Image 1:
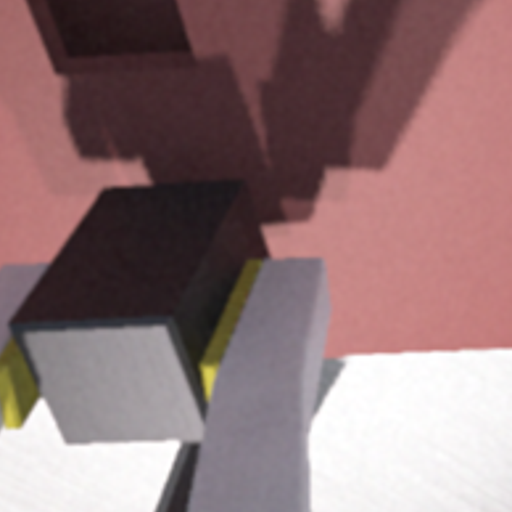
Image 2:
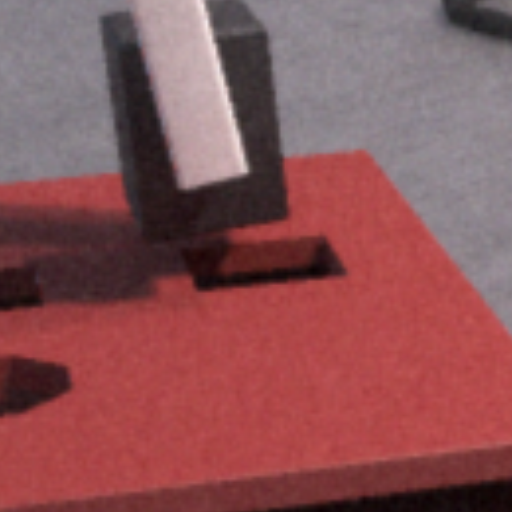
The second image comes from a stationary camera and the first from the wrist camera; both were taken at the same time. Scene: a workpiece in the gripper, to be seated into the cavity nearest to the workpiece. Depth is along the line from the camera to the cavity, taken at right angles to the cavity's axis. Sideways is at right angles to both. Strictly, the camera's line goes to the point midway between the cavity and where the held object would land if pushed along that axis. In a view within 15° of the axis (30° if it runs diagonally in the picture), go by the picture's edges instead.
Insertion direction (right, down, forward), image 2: [0.02, 0.96, 0.29]
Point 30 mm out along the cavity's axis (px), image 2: (249,62)
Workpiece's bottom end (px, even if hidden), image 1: (197,237)
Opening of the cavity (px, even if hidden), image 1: (188,243)
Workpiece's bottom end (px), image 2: (206,212)
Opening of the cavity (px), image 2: (263,262)
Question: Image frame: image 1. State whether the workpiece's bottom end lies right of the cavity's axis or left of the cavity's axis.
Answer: Right
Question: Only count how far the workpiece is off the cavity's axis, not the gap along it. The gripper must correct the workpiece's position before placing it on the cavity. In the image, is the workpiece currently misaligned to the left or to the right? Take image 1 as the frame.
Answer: To the right
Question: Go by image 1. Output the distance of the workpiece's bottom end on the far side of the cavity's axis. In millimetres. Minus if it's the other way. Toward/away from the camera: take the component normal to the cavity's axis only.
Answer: -9
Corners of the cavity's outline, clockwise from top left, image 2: (179,249), (324,234), (350,275), (197,292)
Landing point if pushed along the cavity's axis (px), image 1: (211,206)
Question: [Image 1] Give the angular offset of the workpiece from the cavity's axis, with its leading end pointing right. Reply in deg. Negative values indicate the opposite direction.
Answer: 3.8
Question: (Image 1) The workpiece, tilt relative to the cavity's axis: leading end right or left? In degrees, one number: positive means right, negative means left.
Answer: 3.8
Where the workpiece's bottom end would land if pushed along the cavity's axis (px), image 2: (209,257)
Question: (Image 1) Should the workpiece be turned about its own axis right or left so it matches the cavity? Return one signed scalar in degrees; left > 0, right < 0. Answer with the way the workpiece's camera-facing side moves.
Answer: -2.1
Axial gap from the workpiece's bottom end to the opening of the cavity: 7 mm
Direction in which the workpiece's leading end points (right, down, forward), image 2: [0.07, 0.94, 0.34]
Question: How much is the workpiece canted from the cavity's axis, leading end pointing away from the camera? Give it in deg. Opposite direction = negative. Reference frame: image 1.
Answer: 1.6
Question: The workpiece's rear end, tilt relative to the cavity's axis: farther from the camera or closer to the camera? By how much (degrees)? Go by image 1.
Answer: Closer, 1.6 degrees
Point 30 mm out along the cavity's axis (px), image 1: (119,398)
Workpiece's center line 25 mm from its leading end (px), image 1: (127,362)
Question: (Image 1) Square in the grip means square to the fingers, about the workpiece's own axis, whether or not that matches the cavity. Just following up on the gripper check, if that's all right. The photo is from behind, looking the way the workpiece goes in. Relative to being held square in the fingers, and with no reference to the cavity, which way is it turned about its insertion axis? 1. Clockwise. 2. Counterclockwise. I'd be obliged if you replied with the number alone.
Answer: 2
